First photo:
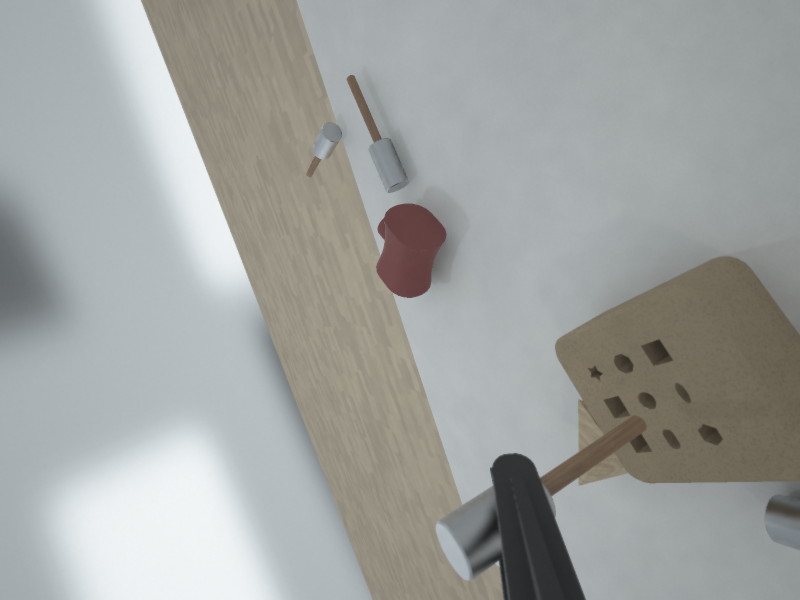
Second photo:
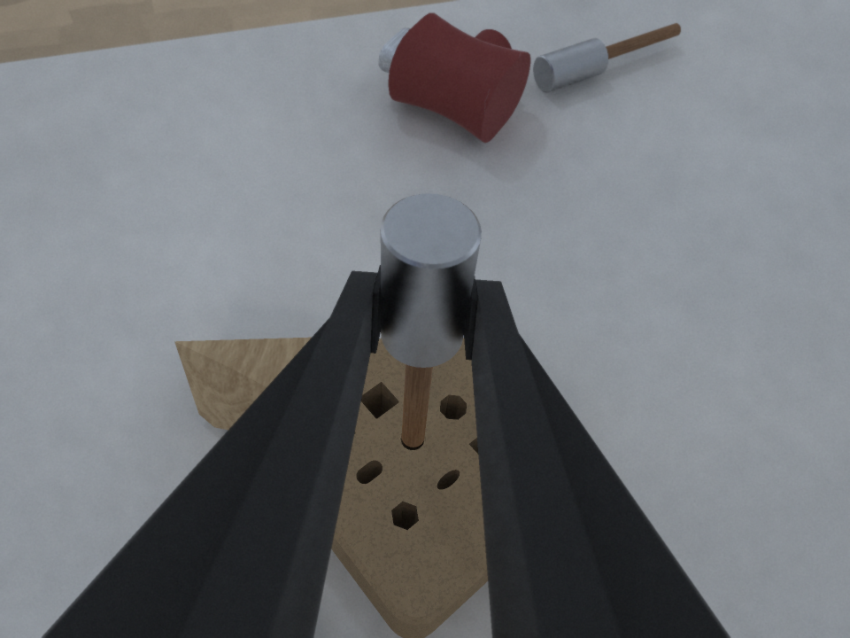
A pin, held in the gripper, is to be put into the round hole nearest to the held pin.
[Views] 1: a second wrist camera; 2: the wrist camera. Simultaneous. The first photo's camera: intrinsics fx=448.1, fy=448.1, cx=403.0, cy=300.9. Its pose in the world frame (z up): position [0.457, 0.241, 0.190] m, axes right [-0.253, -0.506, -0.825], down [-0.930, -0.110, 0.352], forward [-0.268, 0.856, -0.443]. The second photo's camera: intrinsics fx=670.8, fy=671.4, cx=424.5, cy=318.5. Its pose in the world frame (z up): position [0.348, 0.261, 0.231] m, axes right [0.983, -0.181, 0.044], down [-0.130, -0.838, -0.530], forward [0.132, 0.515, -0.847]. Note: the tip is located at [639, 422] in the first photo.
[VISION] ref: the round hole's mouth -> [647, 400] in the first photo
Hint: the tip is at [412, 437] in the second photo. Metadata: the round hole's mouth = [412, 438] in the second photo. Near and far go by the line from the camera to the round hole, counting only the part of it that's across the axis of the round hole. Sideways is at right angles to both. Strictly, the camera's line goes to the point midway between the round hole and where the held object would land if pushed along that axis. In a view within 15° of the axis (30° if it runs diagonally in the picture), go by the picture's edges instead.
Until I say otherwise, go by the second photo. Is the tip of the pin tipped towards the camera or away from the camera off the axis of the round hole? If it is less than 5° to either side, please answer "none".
none
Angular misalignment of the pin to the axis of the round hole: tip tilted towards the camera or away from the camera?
towards
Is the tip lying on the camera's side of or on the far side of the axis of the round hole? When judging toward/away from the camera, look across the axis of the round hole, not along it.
camera's side
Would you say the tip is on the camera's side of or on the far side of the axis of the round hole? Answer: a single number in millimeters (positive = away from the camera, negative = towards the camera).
-4.1
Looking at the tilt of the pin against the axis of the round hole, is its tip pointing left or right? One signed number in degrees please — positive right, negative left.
-0.3
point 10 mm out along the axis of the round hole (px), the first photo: [629, 414]
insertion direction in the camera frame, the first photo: [0.82, -0.35, 0.44]
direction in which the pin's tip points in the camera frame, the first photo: [0.85, -0.33, 0.40]
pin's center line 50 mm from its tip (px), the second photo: [423, 318]
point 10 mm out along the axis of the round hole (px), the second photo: [413, 423]
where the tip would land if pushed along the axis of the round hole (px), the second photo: [411, 453]
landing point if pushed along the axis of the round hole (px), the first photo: [659, 407]
